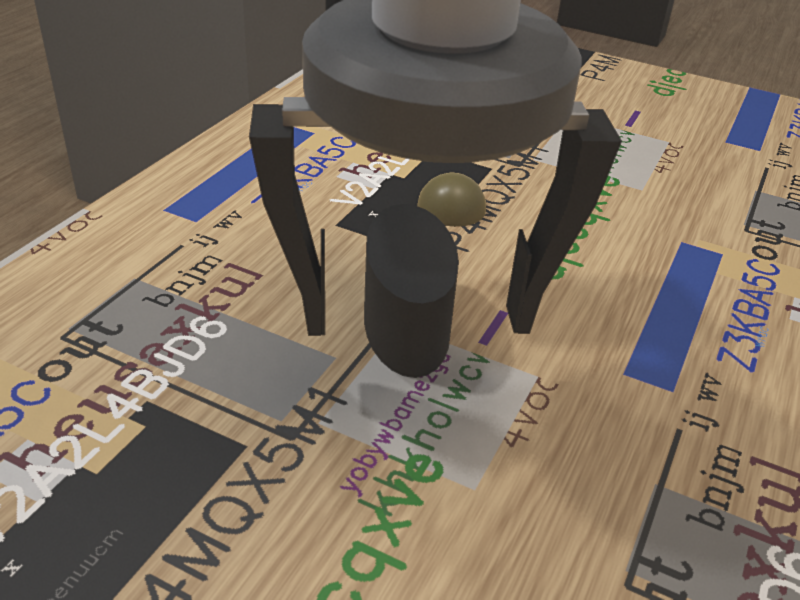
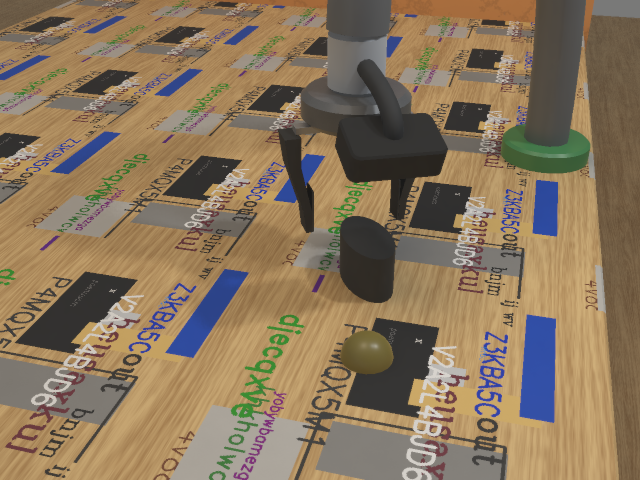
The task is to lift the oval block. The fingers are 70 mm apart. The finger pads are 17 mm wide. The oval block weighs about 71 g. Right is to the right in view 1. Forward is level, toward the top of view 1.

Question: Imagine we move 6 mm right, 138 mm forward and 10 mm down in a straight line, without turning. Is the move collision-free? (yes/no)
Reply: yes
